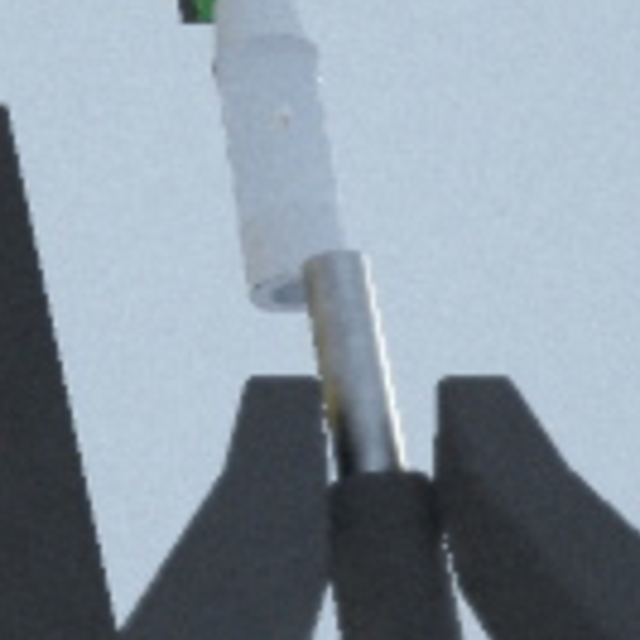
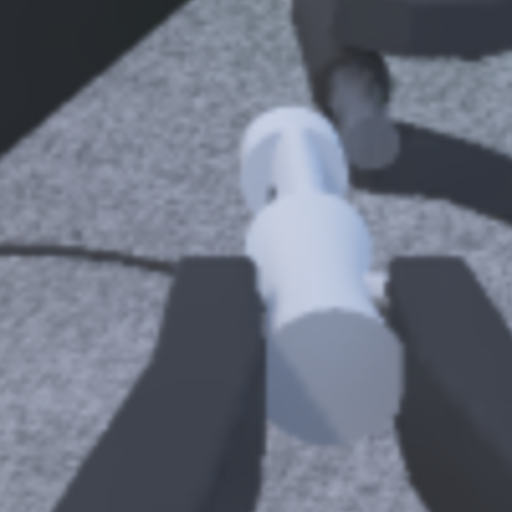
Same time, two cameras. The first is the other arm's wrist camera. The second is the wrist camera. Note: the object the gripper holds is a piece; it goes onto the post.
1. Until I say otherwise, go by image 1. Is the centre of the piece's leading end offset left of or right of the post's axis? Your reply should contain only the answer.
left
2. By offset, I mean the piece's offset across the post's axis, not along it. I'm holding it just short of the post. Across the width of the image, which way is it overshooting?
To the left.
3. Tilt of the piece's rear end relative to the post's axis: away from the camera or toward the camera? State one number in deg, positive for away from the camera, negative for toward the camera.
0.0
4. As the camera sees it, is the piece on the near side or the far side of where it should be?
the far side
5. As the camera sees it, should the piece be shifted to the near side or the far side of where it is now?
the near side
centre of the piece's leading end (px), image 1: (304, 292)
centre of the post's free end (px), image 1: (333, 264)
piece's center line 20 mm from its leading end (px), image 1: (281, 156)
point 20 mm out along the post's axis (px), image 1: (307, 120)
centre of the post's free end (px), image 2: (371, 143)
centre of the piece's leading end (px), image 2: (290, 154)
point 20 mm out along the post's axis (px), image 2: (389, 193)
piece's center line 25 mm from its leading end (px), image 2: (302, 220)
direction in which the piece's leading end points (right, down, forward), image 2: [-0.02, -0.33, 0.94]
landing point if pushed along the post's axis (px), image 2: (289, 151)
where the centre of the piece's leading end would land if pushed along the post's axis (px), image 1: (306, 302)
